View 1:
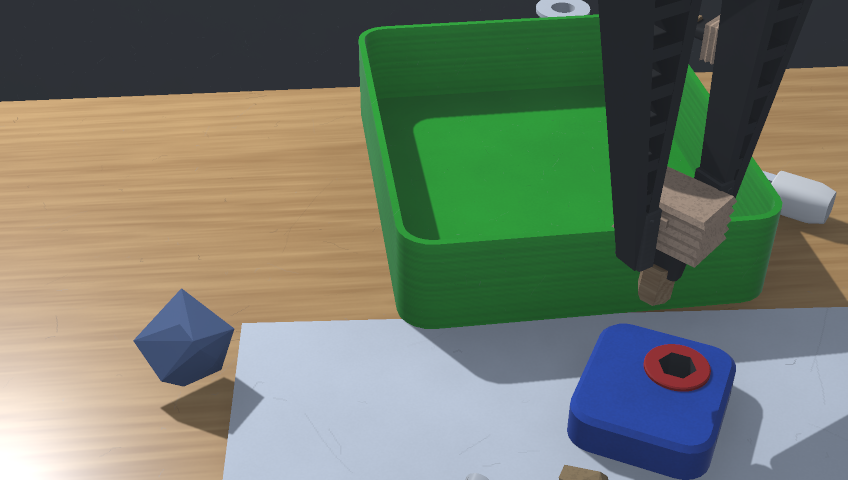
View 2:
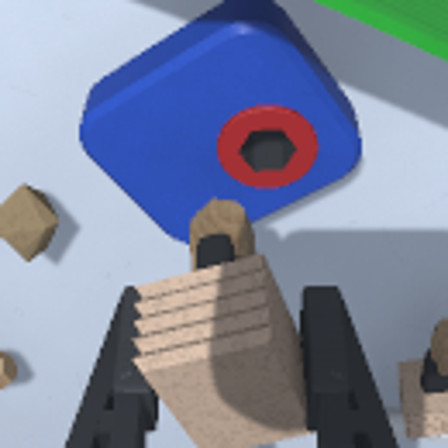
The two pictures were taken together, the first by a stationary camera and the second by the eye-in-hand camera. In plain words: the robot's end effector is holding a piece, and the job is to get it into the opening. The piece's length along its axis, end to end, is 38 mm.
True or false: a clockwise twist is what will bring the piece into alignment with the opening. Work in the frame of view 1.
False

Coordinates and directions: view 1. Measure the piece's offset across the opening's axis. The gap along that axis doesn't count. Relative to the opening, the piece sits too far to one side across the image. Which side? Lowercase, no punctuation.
left

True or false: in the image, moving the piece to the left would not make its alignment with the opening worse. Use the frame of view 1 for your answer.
False

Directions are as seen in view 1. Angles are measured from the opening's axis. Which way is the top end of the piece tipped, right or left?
It's tipped right.
